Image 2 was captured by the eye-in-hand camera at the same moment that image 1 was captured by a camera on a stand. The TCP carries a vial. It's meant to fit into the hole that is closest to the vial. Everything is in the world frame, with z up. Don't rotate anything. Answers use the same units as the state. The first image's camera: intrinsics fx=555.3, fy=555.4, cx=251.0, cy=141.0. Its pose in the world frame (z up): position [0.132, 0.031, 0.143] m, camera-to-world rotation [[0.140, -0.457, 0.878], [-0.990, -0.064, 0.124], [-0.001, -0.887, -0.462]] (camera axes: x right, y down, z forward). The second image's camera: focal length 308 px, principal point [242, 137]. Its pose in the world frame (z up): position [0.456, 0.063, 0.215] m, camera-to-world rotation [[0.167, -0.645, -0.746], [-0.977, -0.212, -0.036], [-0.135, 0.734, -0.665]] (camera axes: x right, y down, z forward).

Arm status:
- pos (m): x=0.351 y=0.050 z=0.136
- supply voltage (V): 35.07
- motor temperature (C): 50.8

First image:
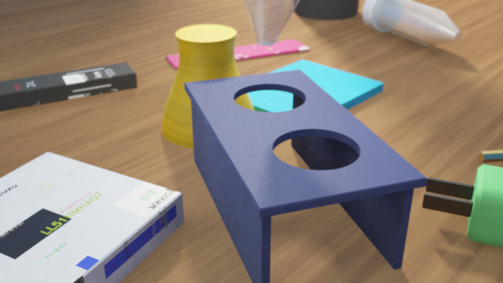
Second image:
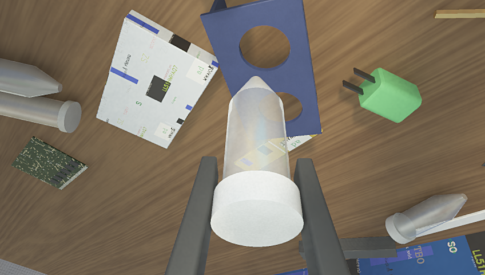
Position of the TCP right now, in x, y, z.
x=0.351 y=0.050 z=0.136

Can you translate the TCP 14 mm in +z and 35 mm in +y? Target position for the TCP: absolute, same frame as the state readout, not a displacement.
x=0.351 y=0.085 z=0.150
